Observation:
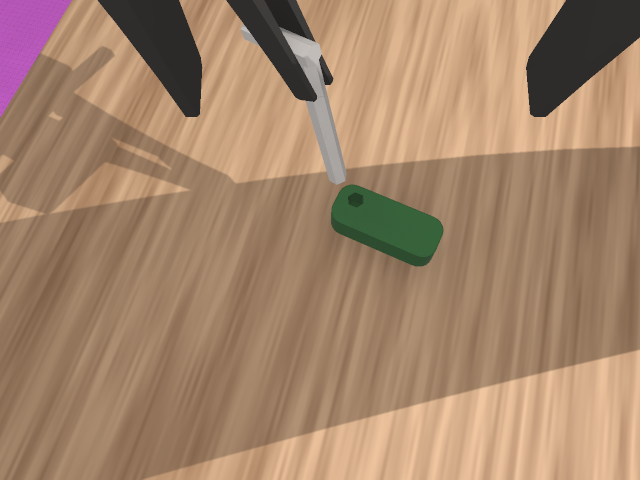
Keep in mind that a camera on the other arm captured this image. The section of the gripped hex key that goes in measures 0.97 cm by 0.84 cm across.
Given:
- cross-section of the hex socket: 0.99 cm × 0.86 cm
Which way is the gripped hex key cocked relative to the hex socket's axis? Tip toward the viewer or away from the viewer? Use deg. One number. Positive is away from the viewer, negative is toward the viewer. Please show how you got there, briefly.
Tip at (338, 177)
50 mm back along its center line: (320, 112)
If it were straight, that would be at (340, 120)
The difference has a component of 8.1 px away from the viewer
At about 1.92 px/mm, that's 8.1 / 1.92 = 4.2 mm
Its top leans asin(4.2 / 50) = 5° that way, so its tip points toward the viewer
Answer: -5
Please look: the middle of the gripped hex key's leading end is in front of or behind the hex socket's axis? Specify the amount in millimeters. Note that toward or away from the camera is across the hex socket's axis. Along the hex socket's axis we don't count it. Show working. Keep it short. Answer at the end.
Tip at (338, 177), hex socket at (355, 199)
Gap along the axis ≈ 28.7 mm
Pushed straight in, it lands at (337, 202)
Its miss has a component of 4.1 px toward the viewer
Scale that way ≈ 1.57 px/mm
Offset = 4.1 / 1.57 = 2.6 mm
Answer: 2.6 mm in front
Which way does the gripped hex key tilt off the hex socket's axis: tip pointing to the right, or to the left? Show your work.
Tip at (338, 177)
50 mm back along its center line: (320, 112)
If it were straight, that would be at (340, 120)
The difference has a component of 21.0 px to the left
At about 2.31 px/mm, that's 21.0 / 2.31 = 9.1 mm
Its top leans asin(9.1 / 50) = 10° that way, so its tip points to the right
Answer: Right
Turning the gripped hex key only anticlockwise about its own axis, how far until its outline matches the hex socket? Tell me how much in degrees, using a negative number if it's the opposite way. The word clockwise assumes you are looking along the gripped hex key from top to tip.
13
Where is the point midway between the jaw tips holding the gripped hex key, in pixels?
(316, 91)
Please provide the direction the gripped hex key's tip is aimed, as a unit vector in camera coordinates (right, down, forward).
[0.18, 0.47, 0.86]
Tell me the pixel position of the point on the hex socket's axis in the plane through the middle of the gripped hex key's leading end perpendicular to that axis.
(358, 174)
